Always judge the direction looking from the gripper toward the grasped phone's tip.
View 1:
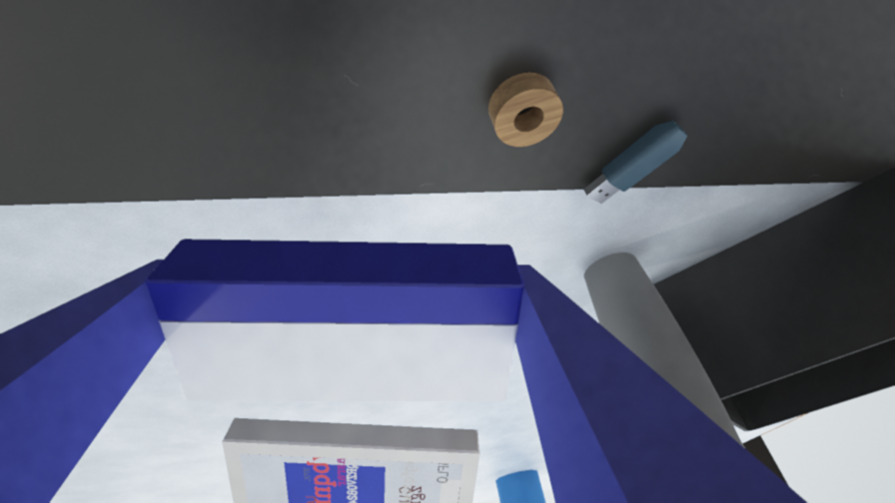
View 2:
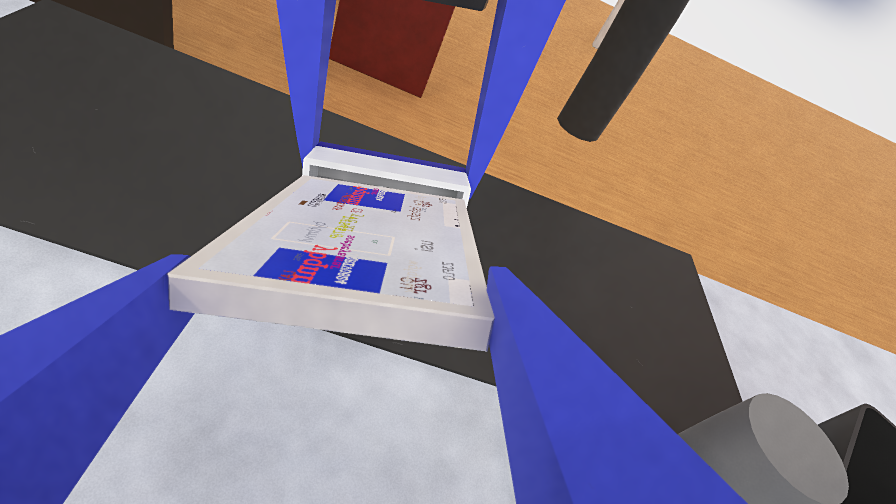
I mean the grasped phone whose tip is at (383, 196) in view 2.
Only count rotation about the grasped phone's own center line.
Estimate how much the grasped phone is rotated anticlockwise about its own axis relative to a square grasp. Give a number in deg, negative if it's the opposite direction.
-6
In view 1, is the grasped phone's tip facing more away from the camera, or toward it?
toward
